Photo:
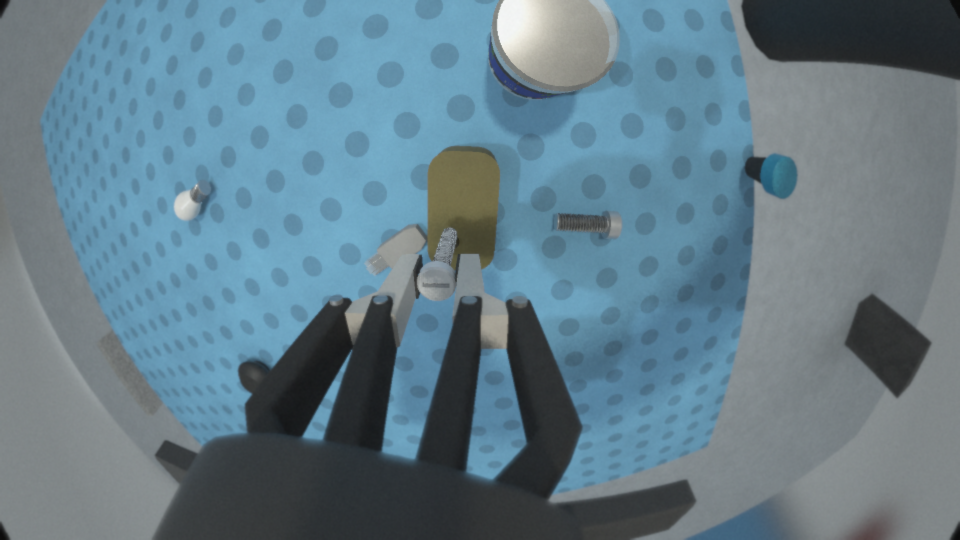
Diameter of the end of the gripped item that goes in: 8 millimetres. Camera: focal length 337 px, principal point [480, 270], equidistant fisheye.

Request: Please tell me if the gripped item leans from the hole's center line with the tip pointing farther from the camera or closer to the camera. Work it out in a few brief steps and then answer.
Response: If it were straight, the gripped item would be seen about 20° from end-on
It's seen about 22° from end-on
Its tail end leans 22 - 20 = 2° farther from the camera, so its tip points closer to the camera
Final answer: closer
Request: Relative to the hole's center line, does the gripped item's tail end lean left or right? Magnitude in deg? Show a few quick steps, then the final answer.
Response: Tip at [449, 234]
50 mm back along its center line: [436, 281]
If it were straight, that would be at [439, 277]
The difference has a component of 1.3 px left
At about 2.58 px/mm, that's 1.3 / 2.58 = 0.5 mm
Its tail end leans asin(0.5 / 50) = 1° that way, so its tip points right
Final answer: 1 degree left
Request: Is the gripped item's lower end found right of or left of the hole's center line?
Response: left
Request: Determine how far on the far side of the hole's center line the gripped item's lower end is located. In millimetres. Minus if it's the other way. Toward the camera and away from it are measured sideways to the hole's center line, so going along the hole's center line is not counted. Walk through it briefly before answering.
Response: Tip at [449, 234], hole at [451, 242]
Gap along the axis ≈ 9.9 mm
Pushed straight in, it lands at [451, 228]
Its miss has a component of 14.2 px closer to the camera
Scale that way ≈ 1.69 px/mm
Offset = 14.2 / 1.69 = 8.4 mm
Final answer: -8.4
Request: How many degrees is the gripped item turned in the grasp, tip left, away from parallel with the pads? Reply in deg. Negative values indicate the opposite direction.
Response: -1
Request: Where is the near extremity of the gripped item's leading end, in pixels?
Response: [451, 227]
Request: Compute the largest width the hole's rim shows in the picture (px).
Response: 16
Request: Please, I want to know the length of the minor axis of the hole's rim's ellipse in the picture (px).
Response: 14
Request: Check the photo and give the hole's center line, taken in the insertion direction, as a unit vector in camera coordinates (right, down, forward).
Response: [0.00, -0.43, 0.90]
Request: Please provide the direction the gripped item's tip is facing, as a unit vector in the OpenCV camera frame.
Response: [0.02, -0.46, 0.89]
